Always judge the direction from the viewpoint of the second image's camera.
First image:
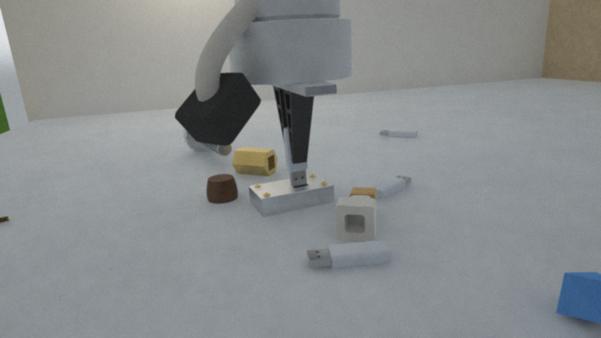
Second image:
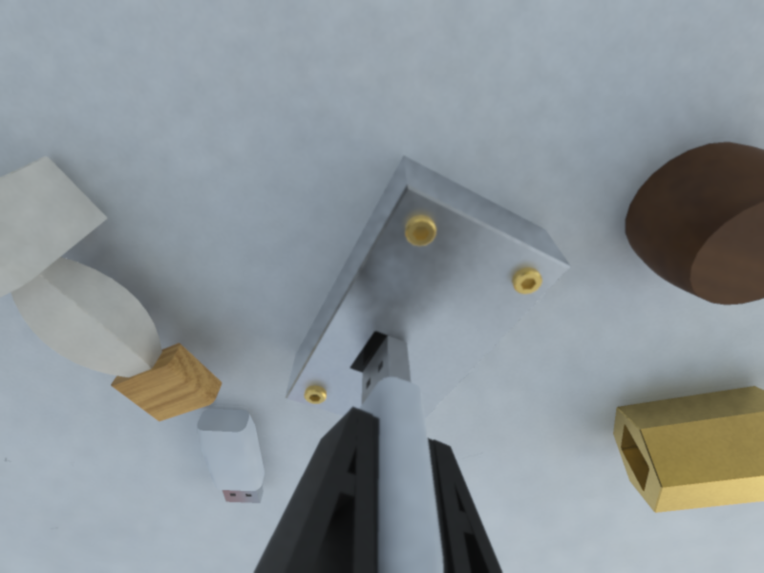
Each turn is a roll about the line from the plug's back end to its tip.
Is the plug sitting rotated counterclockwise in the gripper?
yes
